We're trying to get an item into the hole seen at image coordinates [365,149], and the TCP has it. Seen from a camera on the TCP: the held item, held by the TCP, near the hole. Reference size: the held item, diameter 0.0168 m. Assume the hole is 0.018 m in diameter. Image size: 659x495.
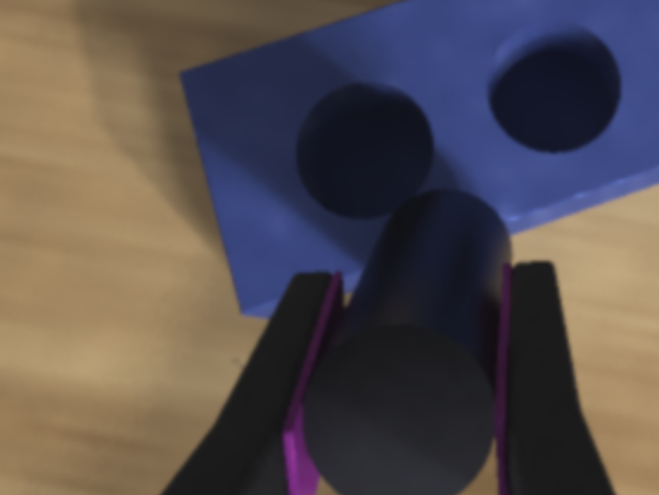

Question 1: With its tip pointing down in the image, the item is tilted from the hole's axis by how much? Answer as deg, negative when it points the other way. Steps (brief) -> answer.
Tip at (445, 255)
30 mm back along its center line: (421, 341)
If it were straight, that would be at (425, 233)
The difference has a component of 107.6 px down in the image
At about 10.18 px/mm, that's 107.6 / 10.18 = 10.6 mm
Its top leans asin(10.6 / 30) = 21° that way, so its tip points up in the image
Answer: -21
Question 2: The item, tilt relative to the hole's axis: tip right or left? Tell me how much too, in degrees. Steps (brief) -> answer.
Tip at (445, 255)
30 mm back along its center line: (421, 341)
If it were straight, that would be at (425, 233)
The difference has a component of 2.0 px left
At about 9.87 px/mm, that's 2.0 / 9.87 = 0.2 mm
Its top leans asin(0.2 / 30) = 0° that way
Answer: 0°
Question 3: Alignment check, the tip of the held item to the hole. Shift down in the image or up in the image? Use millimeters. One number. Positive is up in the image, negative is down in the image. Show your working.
Tip at (445, 255), hole at (365, 149)
Gap along the axis ≈ 4.7 mm
Pushed straight in, it lands at (447, 258)
Its miss has a component of 108.8 px down in the image
Scale that way ≈ 7.85 px/mm
Offset = 108.8 / 7.85 = 13.9 mm
Answer: 13.9
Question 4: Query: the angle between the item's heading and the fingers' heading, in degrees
10°
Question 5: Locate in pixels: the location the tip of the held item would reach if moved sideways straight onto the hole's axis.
(360, 143)
